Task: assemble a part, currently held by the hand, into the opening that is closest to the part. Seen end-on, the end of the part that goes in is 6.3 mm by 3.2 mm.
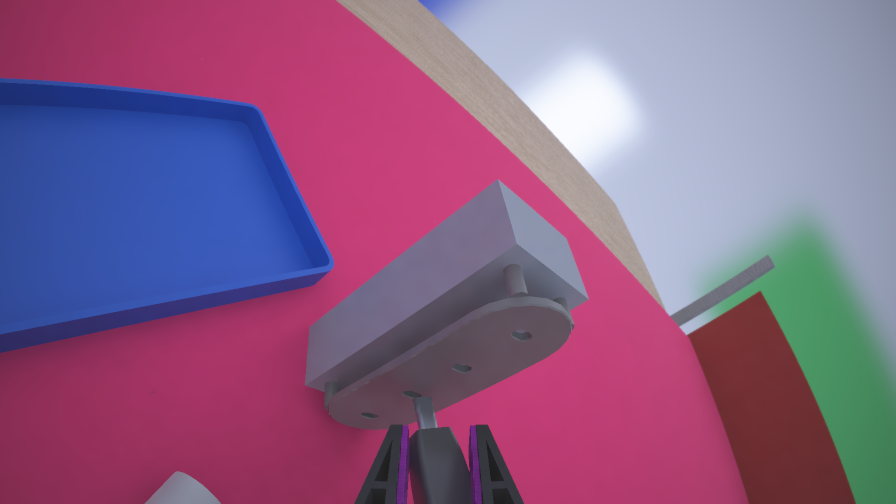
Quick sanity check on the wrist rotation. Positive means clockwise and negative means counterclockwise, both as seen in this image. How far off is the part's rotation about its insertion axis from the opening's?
-26°
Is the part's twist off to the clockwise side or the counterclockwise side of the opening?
counterclockwise
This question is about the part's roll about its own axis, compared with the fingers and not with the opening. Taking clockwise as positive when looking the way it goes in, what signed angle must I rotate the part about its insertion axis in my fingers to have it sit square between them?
-20°
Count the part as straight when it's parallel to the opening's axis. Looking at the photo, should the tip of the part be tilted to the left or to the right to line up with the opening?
To the right.
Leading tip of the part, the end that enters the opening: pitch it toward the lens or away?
Away
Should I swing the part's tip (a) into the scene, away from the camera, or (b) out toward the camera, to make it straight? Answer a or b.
a
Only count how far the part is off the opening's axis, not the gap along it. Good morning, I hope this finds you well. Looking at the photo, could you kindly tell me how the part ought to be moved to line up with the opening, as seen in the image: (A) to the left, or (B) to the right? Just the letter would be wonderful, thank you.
A
